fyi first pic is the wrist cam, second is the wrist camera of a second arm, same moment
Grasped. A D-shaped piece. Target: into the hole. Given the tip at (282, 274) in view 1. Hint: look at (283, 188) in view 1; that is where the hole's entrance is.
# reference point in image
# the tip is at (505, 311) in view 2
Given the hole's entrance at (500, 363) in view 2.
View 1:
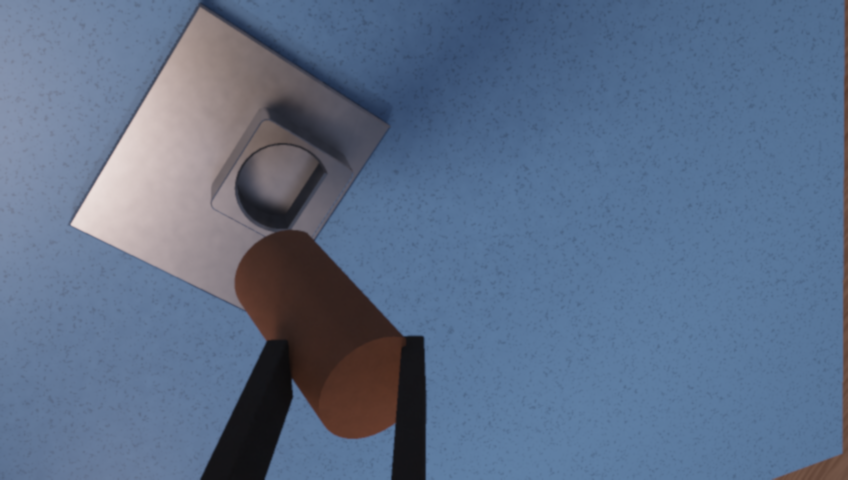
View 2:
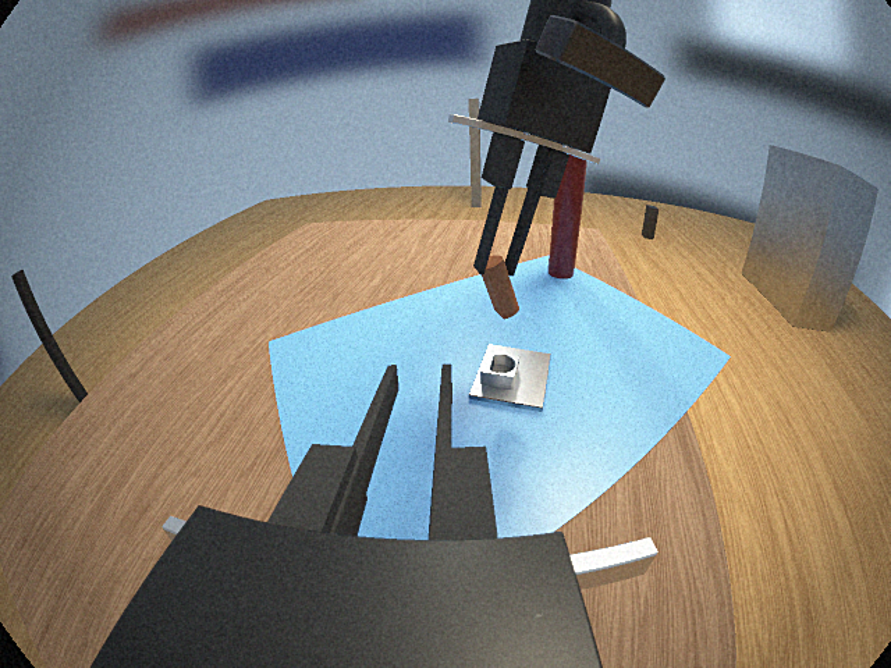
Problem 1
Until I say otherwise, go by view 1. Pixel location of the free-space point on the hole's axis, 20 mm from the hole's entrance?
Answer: (287, 209)

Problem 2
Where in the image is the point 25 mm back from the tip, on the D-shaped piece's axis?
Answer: (323, 325)

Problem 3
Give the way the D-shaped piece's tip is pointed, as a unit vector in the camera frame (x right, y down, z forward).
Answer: [-0.51, -0.44, 0.74]

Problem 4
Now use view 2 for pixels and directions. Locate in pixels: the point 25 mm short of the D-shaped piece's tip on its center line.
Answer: (497, 288)

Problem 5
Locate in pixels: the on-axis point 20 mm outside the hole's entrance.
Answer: (501, 347)

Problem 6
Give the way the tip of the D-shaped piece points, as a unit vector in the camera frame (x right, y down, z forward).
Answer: [0.36, 0.79, 0.49]

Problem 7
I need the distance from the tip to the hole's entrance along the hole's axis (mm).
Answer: 57.5

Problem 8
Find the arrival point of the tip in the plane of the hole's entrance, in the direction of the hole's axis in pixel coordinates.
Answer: (502, 359)

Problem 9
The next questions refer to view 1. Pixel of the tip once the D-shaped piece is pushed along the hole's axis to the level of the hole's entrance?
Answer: (270, 201)

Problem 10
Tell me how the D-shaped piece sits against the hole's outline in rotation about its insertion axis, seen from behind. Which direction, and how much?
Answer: Counterclockwise, 37 degrees

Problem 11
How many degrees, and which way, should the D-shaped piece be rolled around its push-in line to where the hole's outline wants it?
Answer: 37° clockwise.

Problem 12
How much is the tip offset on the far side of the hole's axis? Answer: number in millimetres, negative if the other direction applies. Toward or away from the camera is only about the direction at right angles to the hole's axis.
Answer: 3.6

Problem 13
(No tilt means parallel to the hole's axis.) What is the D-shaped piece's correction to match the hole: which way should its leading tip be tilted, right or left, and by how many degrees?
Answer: Right, 16 degrees

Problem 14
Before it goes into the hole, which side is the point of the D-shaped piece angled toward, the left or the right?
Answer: It's angled toward the left.

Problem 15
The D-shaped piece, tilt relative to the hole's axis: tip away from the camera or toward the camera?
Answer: Toward

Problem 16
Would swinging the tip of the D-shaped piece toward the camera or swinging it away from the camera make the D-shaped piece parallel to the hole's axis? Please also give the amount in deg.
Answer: 10° away

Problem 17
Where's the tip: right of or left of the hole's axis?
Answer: Left

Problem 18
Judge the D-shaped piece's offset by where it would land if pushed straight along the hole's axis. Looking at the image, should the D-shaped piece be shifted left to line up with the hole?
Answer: No

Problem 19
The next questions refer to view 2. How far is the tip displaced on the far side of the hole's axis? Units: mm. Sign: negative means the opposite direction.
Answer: 5.6
